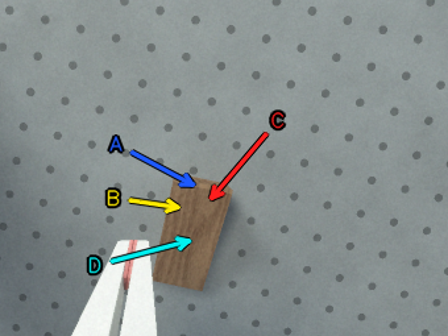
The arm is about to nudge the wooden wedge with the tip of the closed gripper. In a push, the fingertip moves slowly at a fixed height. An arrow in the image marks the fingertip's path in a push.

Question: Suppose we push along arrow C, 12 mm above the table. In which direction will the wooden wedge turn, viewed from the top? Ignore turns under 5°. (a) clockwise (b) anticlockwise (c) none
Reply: c
